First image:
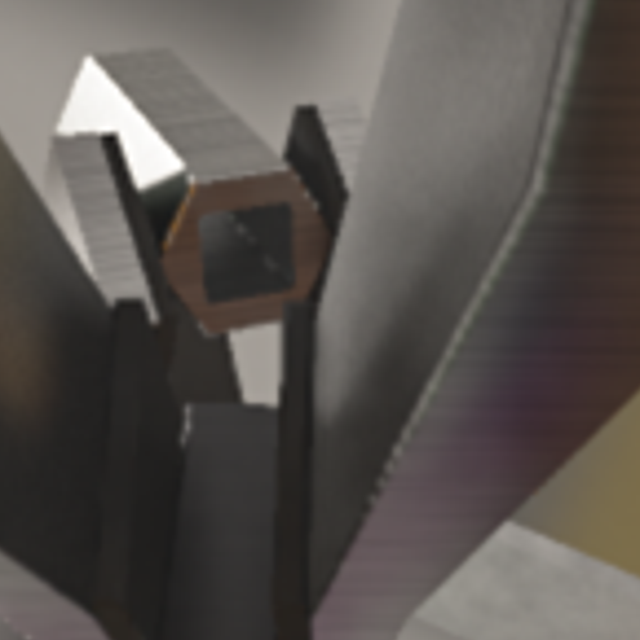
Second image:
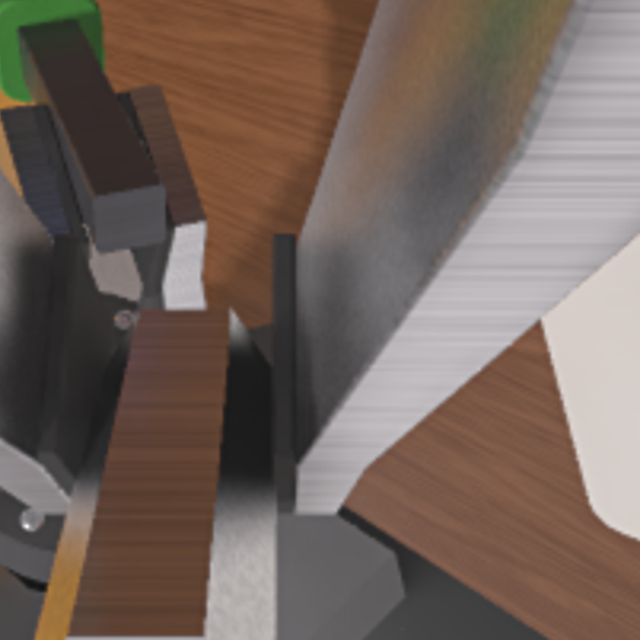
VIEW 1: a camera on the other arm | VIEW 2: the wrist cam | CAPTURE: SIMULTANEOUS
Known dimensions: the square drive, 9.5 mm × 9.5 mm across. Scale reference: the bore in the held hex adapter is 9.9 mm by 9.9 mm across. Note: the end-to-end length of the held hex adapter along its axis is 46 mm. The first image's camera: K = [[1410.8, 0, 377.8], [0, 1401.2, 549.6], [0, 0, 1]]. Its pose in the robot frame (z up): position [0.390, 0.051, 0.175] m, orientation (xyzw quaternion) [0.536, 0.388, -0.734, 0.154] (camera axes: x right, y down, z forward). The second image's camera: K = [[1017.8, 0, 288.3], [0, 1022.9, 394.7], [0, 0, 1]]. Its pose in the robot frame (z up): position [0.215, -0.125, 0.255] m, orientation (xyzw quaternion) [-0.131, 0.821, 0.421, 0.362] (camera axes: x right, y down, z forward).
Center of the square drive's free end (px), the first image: [244, 443]
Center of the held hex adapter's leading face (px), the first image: [248, 253]
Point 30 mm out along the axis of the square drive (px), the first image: [263, 241]
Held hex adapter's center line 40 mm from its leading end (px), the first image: [146, 133]
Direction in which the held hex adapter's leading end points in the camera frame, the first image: [0.38, 0.53, -0.75]
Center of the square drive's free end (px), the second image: [130, 220]
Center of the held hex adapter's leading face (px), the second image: [190, 373]
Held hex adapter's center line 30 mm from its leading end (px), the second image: [164, 566]
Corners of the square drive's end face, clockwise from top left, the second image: [92, 197], [164, 183], [166, 241], [97, 255]
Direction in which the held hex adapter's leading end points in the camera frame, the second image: [0.00, -0.59, 0.81]
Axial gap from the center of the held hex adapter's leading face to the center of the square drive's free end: 28.4 mm
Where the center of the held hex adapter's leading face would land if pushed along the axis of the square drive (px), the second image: [119, 220]
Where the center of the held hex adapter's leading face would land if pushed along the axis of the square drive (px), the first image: [228, 445]
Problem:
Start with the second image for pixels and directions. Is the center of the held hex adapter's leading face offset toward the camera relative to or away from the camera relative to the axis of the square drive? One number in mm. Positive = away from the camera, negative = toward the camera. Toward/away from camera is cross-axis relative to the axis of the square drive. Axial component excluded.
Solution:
-0.8
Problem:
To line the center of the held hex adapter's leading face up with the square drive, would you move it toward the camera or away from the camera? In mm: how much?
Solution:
Away, 0.8 mm
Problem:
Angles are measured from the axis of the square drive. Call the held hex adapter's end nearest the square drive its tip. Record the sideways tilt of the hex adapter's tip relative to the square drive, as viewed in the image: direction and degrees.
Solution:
Right, 18°
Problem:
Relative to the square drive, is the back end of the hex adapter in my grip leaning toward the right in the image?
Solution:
No
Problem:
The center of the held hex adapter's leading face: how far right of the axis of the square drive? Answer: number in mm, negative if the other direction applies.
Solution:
-1.3
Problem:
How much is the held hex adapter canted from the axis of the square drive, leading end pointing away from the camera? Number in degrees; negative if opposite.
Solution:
19
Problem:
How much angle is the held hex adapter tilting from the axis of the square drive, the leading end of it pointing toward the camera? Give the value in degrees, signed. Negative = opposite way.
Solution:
-19
